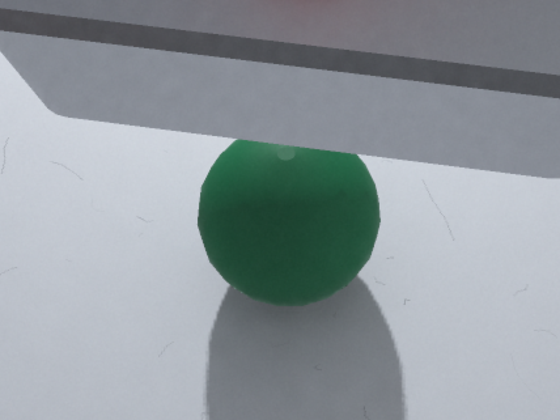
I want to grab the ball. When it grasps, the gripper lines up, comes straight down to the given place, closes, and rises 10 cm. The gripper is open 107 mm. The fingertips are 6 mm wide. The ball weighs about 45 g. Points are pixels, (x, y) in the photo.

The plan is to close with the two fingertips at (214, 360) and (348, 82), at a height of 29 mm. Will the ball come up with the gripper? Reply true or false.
true
